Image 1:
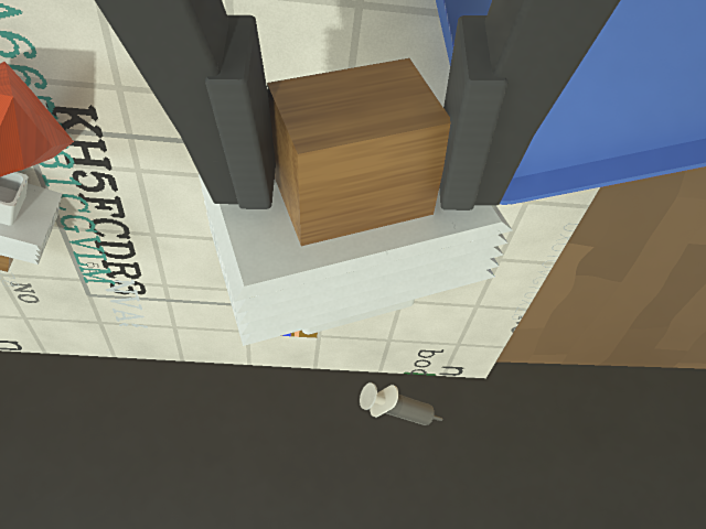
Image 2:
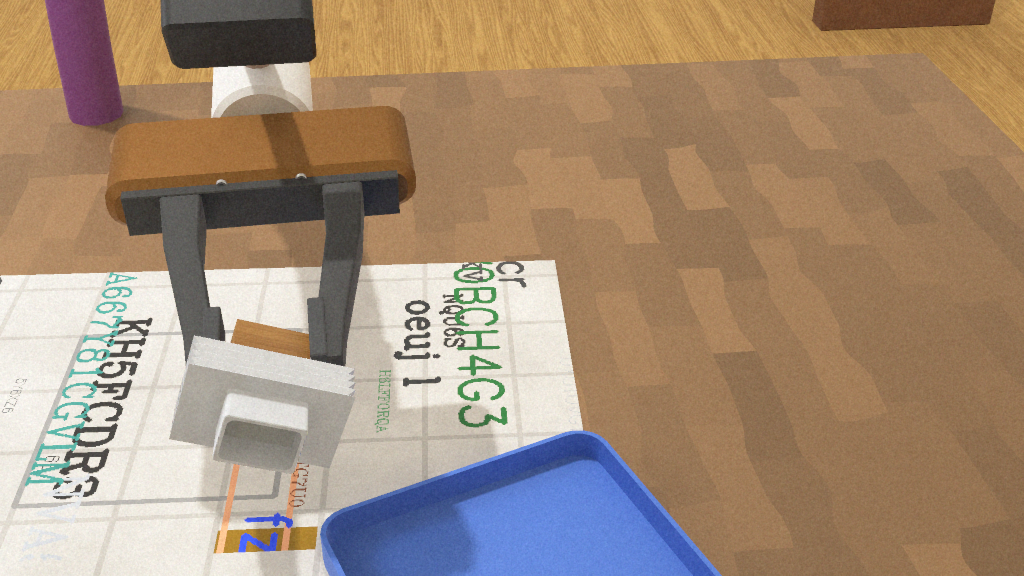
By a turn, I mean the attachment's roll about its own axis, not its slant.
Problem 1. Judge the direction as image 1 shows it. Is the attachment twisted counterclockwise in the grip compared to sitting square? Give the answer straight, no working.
yes
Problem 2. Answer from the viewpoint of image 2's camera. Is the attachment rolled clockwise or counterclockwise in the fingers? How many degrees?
clockwise, 20.0°
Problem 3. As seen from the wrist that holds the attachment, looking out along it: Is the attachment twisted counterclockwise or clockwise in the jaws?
counterclockwise
